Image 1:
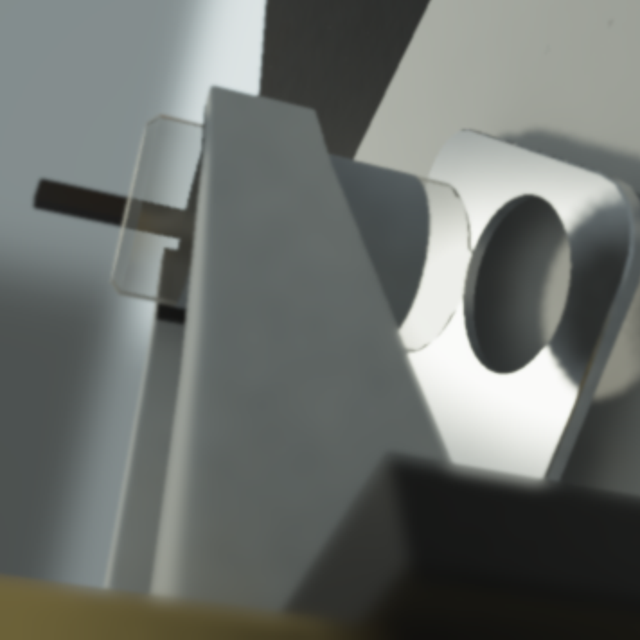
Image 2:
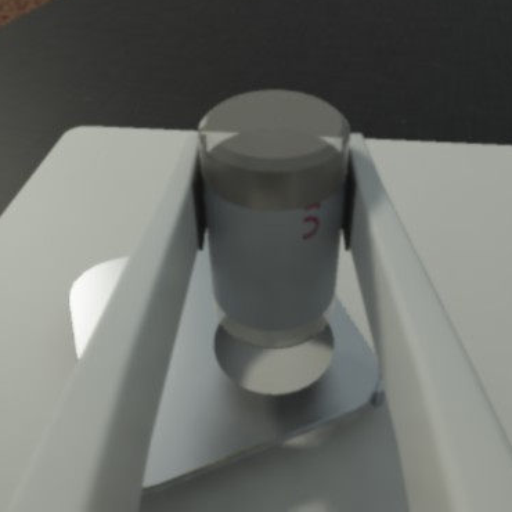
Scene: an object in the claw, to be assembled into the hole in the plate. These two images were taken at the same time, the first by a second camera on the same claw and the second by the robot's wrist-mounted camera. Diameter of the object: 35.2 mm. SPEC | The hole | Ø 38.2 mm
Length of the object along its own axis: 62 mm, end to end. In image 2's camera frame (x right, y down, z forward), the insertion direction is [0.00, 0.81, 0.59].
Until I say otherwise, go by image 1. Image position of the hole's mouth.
(509, 283)

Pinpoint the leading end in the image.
(431, 268)

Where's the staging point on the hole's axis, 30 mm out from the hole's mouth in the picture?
(374, 253)

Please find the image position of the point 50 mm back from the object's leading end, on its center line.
(191, 215)

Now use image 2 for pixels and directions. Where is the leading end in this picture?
(273, 303)

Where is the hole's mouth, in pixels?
(273, 339)

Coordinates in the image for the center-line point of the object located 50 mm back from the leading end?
(274, 164)

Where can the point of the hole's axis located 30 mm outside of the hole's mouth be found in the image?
(273, 272)

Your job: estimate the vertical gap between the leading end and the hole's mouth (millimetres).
18 mm

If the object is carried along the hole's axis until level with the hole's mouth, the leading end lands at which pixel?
(273, 341)

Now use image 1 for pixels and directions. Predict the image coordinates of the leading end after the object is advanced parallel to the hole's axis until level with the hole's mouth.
(511, 285)

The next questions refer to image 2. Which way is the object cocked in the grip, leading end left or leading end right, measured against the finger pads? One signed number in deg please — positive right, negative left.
0
